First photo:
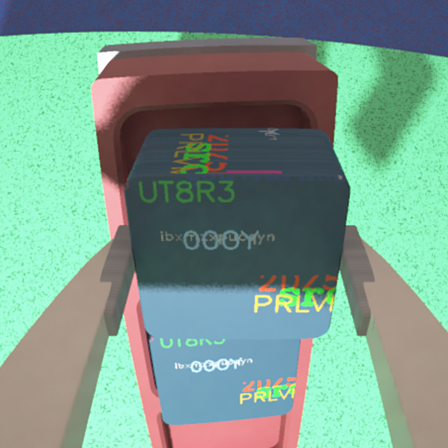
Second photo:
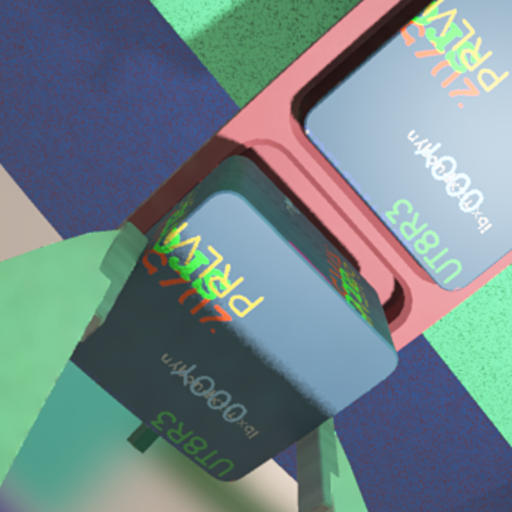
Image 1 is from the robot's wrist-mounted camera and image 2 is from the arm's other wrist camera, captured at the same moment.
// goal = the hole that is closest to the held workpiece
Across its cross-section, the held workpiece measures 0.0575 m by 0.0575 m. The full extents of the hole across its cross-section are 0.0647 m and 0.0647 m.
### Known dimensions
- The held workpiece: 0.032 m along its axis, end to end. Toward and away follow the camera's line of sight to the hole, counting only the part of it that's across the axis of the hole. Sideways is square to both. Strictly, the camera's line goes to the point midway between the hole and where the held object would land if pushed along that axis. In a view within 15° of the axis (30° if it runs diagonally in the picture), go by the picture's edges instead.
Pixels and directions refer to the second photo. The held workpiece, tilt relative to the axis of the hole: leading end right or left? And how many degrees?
left, 8 degrees
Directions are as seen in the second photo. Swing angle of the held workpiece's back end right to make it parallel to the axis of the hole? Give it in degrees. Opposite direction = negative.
-8
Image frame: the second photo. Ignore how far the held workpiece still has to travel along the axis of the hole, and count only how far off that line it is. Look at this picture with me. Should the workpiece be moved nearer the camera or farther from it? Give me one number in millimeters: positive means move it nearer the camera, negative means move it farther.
-1.4 mm
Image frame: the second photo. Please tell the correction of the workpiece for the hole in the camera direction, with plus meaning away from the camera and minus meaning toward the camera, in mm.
+1.4 mm
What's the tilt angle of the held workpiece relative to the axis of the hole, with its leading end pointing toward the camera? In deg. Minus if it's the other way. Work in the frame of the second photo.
0
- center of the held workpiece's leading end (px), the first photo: (237, 209)
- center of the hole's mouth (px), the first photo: (218, 197)
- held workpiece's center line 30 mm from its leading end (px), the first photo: (237, 264)
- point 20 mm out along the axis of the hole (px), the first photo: (224, 226)
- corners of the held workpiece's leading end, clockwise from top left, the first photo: (143, 128), (331, 128), (315, 277), (158, 277)
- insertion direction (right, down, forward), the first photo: [-0.13, -0.48, 0.87]
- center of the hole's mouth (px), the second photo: (257, 292)
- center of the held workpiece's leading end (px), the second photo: (235, 295)
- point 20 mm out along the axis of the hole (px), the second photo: (244, 322)
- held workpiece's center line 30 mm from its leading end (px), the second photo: (226, 354)
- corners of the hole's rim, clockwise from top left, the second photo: (107, 277), (263, 132), (417, 305), (253, 424)
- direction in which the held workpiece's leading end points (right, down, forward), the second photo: [0.01, -0.30, 0.95]
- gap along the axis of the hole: 10.8 mm
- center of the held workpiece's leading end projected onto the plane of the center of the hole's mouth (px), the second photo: (243, 281)
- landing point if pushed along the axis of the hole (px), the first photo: (233, 195)
